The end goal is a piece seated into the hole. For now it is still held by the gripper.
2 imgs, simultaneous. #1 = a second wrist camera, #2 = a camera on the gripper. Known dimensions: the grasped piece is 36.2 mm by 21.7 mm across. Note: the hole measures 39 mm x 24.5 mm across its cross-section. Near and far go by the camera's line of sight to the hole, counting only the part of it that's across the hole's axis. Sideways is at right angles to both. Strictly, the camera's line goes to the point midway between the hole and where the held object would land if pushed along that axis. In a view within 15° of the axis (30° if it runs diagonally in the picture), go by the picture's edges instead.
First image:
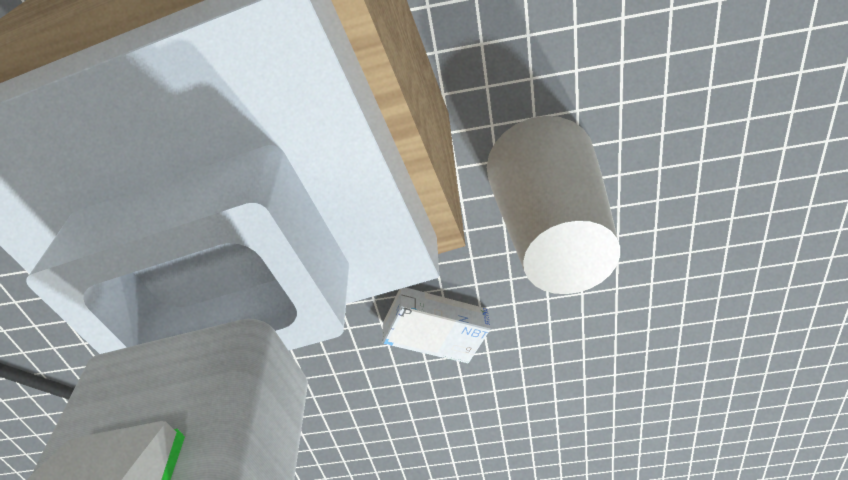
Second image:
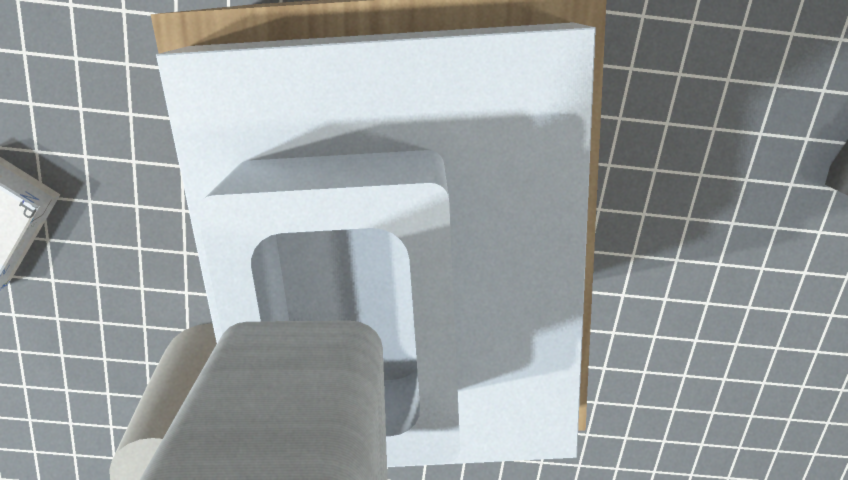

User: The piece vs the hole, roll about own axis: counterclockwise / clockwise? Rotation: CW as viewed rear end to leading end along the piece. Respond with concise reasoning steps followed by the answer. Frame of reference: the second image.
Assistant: Across its leading end, its midline runs from (232, 433) to (385, 432)
Matched to the hole, that would run from (232, 437) to (385, 429)
So it's rolled about 3° clockwise
=> Clockwise
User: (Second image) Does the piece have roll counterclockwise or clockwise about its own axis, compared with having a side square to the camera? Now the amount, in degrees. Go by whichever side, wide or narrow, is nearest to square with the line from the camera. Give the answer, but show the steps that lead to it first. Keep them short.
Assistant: Across its leading end, its midline runs from (232, 433) to (385, 432)
Square to the camera, that would run from (232, 417) to (383, 448)
So it's rolled about 15° counterclockwise
=> 15° counterclockwise
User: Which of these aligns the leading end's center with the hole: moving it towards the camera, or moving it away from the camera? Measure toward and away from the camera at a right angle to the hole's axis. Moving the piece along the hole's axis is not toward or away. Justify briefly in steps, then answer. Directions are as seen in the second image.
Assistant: The second image: leading end at (309, 433), hole at (339, 341)
The first image: leading end at (200, 375), hole at (192, 307)
Let g be the gap along the axis, d the offset away from the second image's camera, and s the offset to the right in the second image
s ≈ -1.3 mm
In the second image it looks 13.3 mm out along the axis: 0.53 g + 0.85 d + 0.01 s = 13.3
In the first image it looks 11.3 mm out along the axis: 0.74 g - 0.32 d - 0.59 s = 11.3
Solving: g = 16.5 mm, d = 5.3 mm
=> Towards
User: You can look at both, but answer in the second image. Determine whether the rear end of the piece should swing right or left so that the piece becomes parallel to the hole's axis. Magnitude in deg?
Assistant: 0°
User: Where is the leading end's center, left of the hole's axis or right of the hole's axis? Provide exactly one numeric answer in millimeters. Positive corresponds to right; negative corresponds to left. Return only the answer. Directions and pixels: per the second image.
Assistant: -1.3
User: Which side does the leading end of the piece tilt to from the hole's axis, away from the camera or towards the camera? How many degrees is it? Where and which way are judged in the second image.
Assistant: 0°
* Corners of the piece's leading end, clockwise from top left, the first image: (77, 359), (264, 313), (315, 390), (146, 427)
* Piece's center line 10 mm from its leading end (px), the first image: (185, 421)
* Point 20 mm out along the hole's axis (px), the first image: (162, 387)
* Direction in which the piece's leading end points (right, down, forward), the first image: [-0.03, -0.63, 0.78]
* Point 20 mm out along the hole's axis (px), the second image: (322, 420)
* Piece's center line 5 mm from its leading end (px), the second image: (302, 457)
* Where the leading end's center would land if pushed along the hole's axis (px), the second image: (325, 367)
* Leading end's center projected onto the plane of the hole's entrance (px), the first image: (220, 311)
